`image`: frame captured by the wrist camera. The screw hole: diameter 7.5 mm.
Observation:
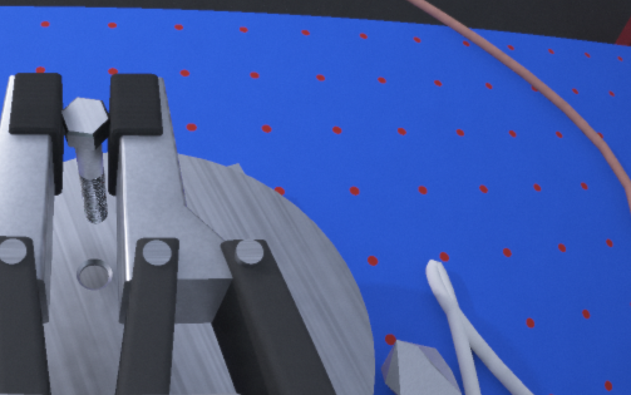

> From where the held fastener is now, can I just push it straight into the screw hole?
No. Swing the held fastener's upper end 4.0° right and 6.7° away from the camera, pivoting on its tip. Shift the held fastener 12.3 mm towards the camera. Then slide it straight in.
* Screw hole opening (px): (94, 274)
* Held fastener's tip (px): (96, 213)
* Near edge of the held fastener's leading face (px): (96, 224)
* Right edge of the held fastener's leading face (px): (107, 213)
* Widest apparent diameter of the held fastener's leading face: 23 px
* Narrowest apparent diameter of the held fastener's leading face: 20 px
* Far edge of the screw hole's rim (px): (94, 261)
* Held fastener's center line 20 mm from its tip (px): (91, 173)

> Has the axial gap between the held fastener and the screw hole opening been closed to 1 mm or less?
No
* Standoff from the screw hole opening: 9.6 mm
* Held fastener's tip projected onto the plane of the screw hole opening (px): (95, 233)
